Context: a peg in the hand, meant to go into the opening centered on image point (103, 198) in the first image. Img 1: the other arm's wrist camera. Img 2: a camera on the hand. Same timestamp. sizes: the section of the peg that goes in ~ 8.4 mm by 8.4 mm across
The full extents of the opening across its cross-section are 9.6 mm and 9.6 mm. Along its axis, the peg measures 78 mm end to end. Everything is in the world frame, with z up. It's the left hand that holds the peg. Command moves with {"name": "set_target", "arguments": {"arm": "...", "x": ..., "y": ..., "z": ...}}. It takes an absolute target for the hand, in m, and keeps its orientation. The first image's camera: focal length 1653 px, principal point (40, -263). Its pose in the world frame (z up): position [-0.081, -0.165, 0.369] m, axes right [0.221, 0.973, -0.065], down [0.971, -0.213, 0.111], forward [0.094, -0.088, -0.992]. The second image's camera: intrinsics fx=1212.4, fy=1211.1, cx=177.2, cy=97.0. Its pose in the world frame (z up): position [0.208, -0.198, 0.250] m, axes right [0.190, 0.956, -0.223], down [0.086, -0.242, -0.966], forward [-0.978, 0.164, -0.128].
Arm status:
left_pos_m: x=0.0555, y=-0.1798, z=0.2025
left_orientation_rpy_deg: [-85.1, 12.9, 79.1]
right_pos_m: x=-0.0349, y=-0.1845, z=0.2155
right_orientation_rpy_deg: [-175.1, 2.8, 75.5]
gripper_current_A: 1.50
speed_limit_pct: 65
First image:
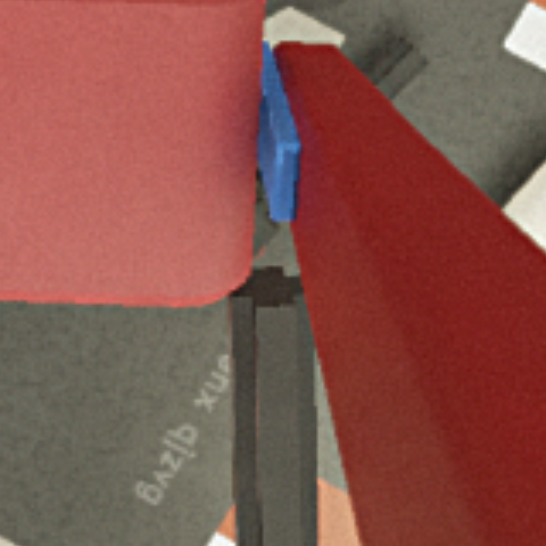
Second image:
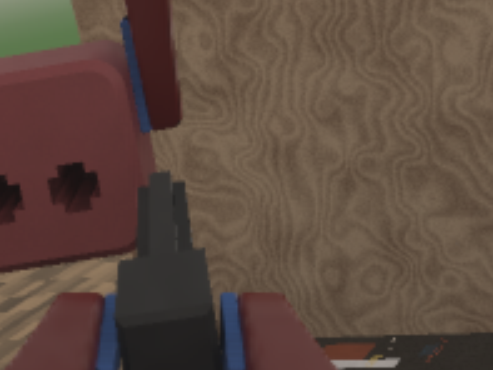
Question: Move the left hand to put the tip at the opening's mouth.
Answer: {"name": "set_target", "arguments": {"arm": "left", "x": 0.0419, "y": -0.1941, "z": 0.2053}}
